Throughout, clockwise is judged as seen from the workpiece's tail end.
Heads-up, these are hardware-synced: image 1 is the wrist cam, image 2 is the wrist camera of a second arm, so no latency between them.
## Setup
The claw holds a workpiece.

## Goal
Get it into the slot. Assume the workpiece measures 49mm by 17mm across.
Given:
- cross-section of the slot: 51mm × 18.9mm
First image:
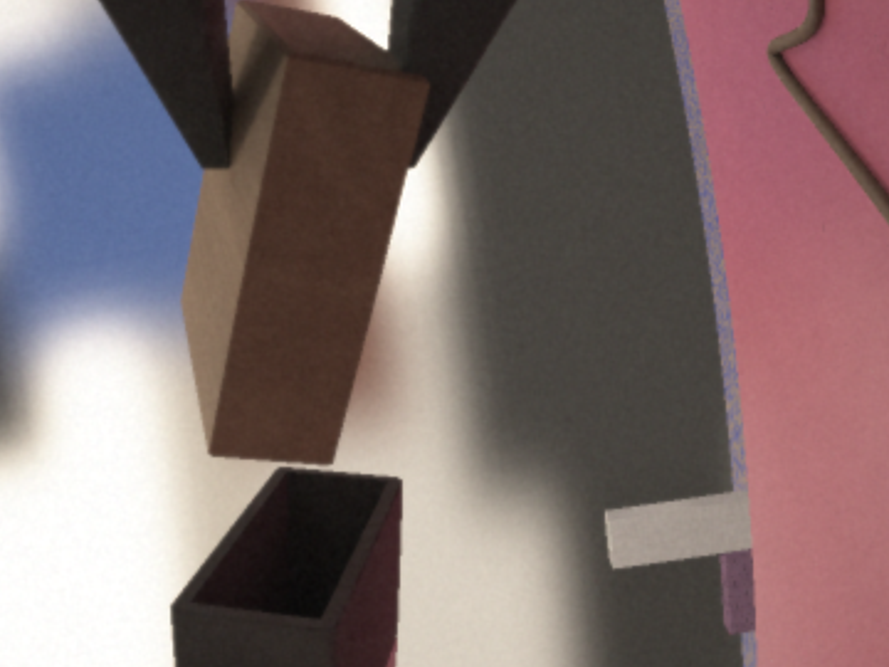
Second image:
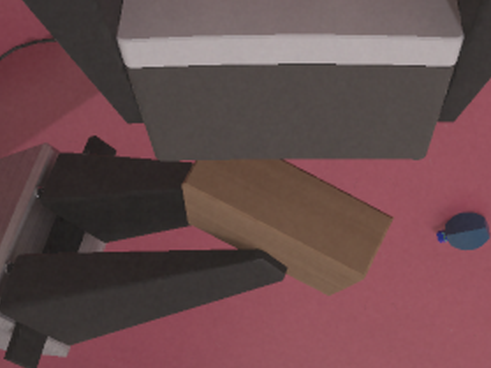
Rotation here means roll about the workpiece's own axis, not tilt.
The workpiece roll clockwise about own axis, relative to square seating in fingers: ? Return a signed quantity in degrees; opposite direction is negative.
-11
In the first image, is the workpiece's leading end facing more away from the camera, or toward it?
away
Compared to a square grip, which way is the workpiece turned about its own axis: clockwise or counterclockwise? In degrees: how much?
11° counterclockwise
